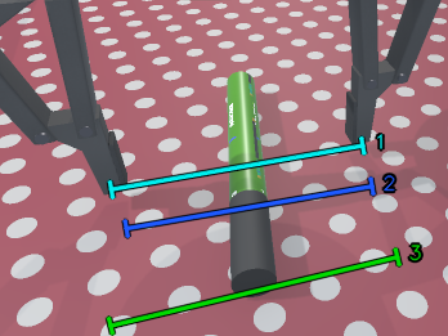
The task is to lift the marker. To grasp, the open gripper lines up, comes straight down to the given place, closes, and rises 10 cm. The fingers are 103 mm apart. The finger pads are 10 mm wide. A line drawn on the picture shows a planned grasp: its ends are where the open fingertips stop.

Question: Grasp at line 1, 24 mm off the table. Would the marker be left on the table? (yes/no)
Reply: yes
